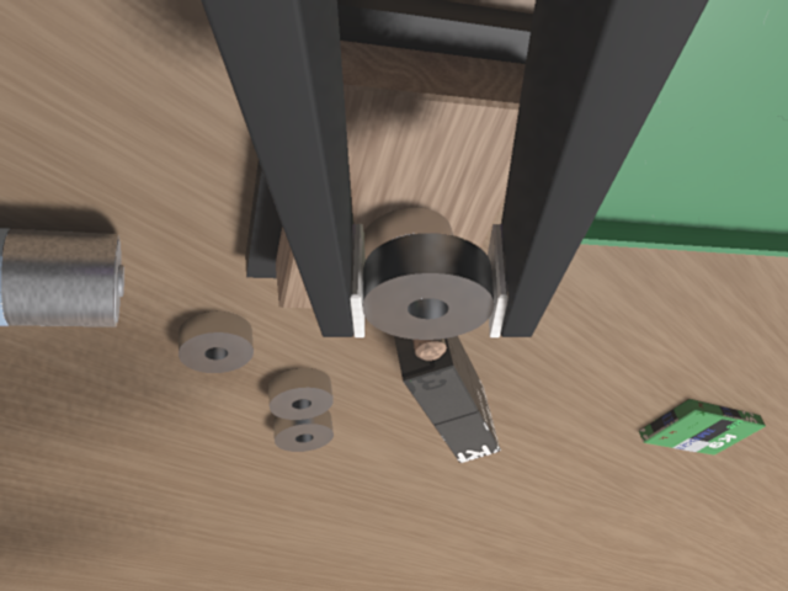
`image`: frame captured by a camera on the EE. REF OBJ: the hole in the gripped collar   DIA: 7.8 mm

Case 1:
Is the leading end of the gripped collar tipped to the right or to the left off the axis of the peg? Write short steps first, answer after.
Leading end at (427, 269)
10 mm back along its center line: (428, 314)
If it were straight, that would be at (437, 310)
The difference has a component of 9.6 px to the left
At about 5.38 px/mm, that's 9.6 / 5.38 = 1.8 mm
Its rear end leans asin(1.8 / 10) = 10° that way, so its leading end points to the right
So: Right
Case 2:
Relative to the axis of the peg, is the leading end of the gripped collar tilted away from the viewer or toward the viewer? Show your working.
Leading end at (427, 269)
10 mm back along its center line: (428, 314)
If it were straight, that would be at (437, 310)
The difference has a component of 2.3 px away from the viewer
At about 3.06 px/mm, that's 2.3 / 3.06 = 0.8 mm
Its rear end leans asin(0.8 / 10) = 5° that way, so its leading end points toward the viewer
So: Toward
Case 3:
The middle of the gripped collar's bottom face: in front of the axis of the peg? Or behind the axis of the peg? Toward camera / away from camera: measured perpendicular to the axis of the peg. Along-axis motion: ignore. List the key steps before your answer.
Leading end at (427, 269), peg at (431, 353)
Gap along the axis ≈ 2.5 mm
Pushed straight on, it lands at (424, 259)
Its miss has a component of 92.7 px toward the viewer
Scale that way ≈ 2.67 px/mm
Offset = 92.7 / 2.67 = 34.7 mm
So: In front
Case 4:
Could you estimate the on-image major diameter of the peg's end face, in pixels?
23
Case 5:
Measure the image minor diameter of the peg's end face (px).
12
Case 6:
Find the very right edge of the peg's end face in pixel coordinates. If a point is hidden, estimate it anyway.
(442, 351)
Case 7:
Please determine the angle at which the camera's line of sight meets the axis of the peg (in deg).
58
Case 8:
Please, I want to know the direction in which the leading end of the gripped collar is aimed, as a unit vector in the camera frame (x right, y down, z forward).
[0.00, -0.86, 0.51]
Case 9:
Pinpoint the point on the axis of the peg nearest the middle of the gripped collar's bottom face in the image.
(433, 362)
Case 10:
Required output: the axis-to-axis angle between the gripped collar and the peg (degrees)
11
